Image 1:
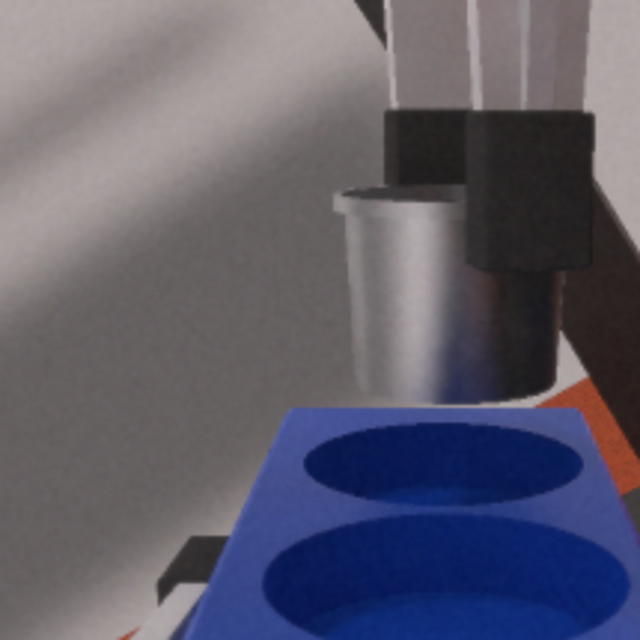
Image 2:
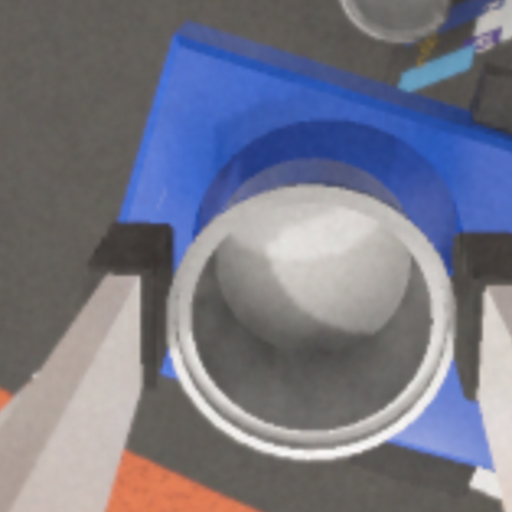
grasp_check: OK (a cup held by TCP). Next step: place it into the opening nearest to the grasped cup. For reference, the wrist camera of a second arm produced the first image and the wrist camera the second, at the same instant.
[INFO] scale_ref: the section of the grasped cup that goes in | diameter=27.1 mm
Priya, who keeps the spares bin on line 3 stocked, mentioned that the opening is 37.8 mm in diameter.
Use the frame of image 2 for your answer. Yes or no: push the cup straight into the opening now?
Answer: Yes. It's lined up and straight, so guide it straight in.
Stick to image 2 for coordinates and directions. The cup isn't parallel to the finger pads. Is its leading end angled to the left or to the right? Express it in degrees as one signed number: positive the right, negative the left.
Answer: 0
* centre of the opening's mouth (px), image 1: [443, 459]
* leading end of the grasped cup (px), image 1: [455, 379]
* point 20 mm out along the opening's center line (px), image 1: [443, 313]
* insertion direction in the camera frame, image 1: [0.00, 0.97, 0.26]
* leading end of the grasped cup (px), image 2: [313, 260]
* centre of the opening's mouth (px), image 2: [327, 254]
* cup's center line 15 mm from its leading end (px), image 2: [312, 297]
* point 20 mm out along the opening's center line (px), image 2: [328, 301]
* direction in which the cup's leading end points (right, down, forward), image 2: [0.00, -0.15, 0.99]
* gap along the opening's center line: 10.5 mm
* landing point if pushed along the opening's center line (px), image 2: [313, 237]
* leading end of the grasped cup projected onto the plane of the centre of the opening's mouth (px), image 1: [455, 454]
